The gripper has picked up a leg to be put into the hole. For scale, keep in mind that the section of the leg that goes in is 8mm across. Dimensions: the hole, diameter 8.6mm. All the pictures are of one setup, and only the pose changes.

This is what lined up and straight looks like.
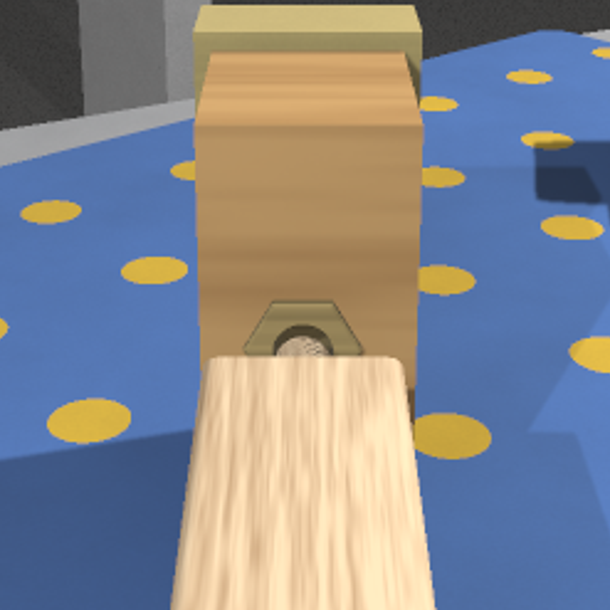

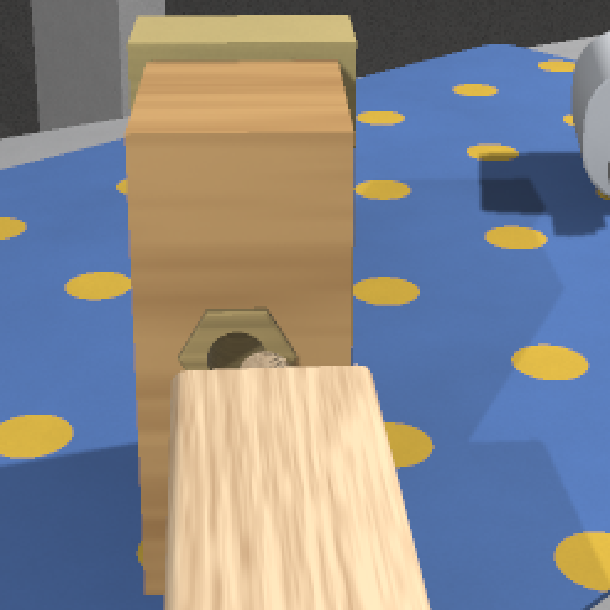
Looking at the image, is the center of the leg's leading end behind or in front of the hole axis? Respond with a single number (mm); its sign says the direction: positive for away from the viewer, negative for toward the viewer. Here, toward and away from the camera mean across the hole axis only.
1

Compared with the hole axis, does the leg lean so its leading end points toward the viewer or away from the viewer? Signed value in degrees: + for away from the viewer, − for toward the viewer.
1
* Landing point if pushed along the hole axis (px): (264,366)
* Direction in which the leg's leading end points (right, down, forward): [-0.07, -0.29, 0.95]

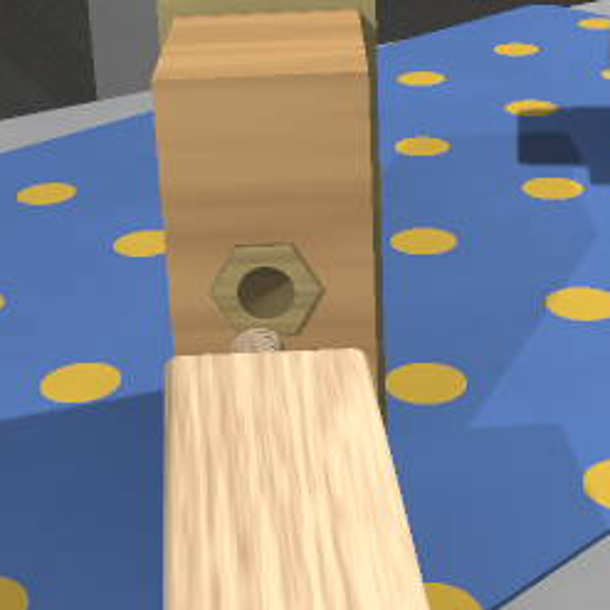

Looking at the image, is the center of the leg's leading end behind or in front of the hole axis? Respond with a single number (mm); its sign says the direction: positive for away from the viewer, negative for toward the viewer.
2

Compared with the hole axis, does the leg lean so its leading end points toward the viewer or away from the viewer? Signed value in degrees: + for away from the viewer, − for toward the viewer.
-1
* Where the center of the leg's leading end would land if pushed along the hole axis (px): (260,306)
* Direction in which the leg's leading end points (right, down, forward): [-0.09, -0.34, 0.94]

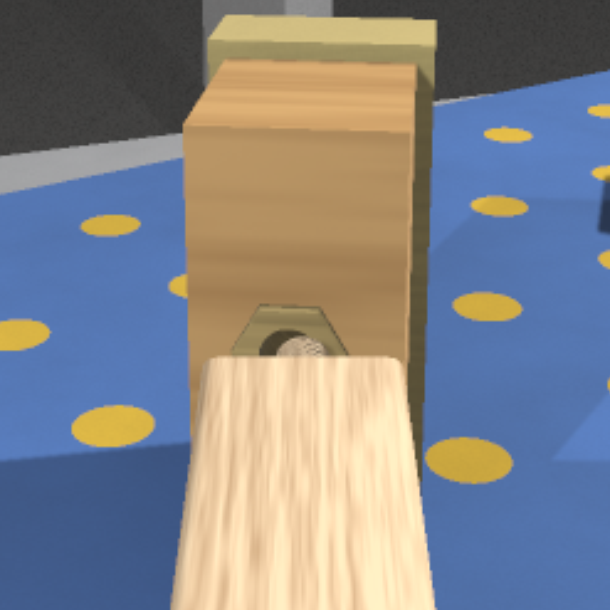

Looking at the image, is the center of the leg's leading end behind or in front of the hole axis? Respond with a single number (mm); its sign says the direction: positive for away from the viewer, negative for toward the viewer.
-1

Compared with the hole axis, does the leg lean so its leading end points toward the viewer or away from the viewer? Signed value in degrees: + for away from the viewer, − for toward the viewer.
0
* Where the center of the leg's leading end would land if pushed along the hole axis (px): (304,354)
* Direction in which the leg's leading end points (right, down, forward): [0.00, -0.32, 0.95]

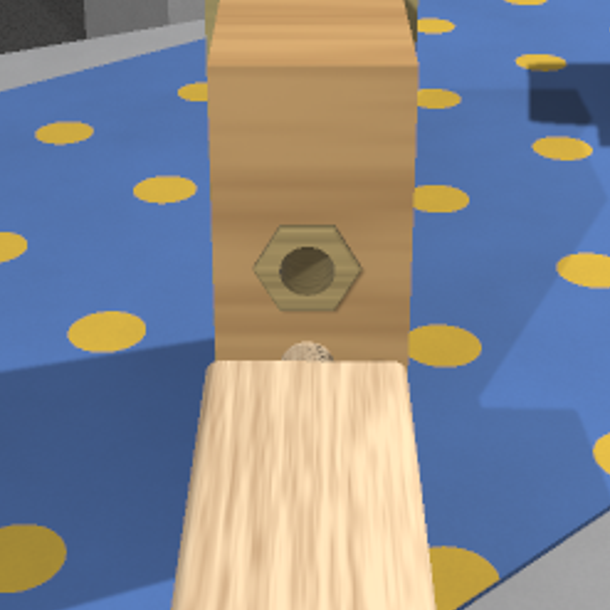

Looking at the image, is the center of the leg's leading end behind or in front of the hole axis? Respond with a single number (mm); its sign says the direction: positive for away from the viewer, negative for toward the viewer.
3

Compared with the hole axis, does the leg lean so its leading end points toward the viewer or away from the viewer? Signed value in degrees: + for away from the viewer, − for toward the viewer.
5
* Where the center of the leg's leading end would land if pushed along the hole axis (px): (306,286)
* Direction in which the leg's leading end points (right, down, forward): [0.01, -0.31, 0.95]

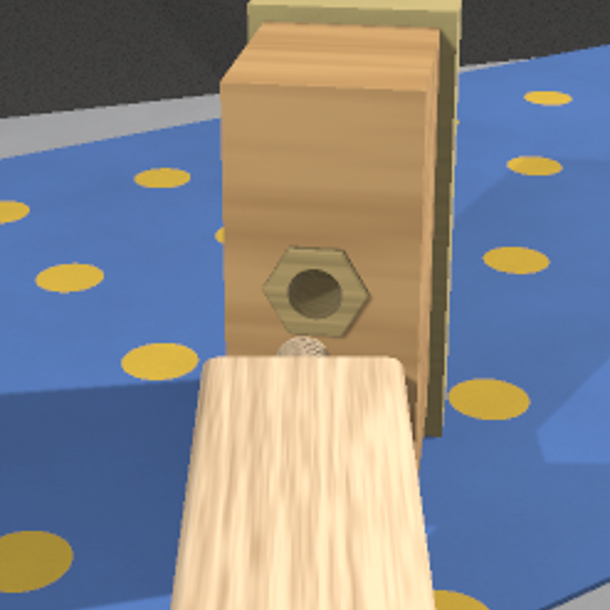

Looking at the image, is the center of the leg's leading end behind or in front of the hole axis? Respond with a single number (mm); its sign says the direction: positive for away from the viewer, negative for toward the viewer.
-1
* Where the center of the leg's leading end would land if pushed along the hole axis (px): (323,292)
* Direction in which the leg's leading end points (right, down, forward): [0.00, -0.32, 0.95]

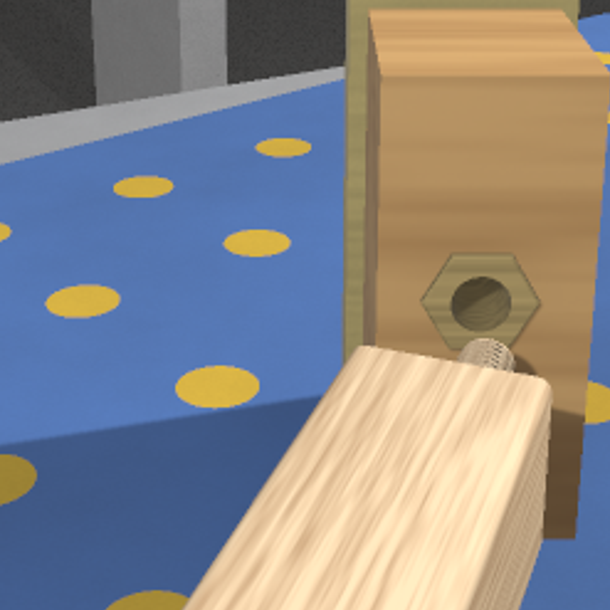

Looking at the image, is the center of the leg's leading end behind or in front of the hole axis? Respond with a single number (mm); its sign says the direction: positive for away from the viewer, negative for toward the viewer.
4
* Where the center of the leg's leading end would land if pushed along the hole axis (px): (480,333)
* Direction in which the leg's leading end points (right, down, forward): [0.35, -0.33, 0.87]

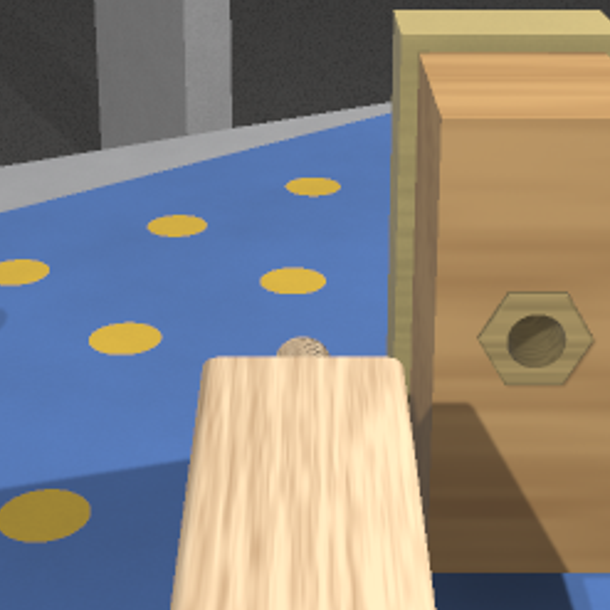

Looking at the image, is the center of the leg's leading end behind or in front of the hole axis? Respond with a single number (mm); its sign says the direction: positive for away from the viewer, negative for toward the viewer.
-7

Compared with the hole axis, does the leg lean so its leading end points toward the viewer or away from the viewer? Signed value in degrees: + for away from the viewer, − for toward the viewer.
-2
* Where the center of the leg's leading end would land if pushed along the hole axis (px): (302,338)
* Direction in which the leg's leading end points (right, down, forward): [0.00, -0.32, 0.95]
